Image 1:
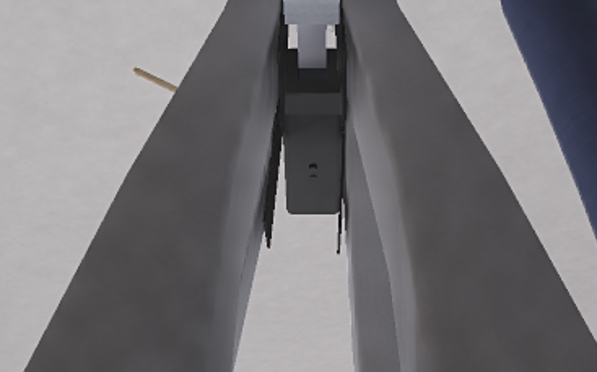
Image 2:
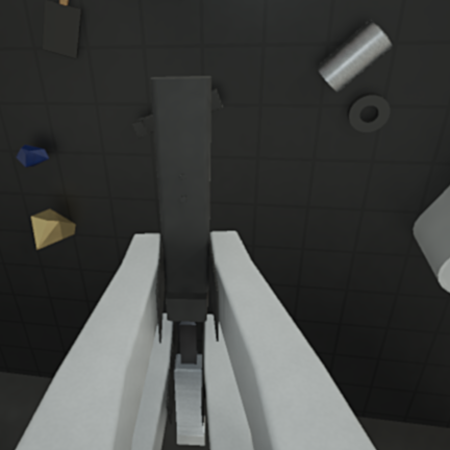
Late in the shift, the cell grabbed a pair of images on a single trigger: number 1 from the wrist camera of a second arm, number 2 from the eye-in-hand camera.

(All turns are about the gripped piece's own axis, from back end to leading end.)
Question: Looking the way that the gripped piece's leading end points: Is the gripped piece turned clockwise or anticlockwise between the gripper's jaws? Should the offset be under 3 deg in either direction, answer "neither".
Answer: Clockwise

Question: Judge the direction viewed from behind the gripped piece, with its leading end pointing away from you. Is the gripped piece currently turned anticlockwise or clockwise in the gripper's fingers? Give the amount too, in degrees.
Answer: Clockwise, 5 deg
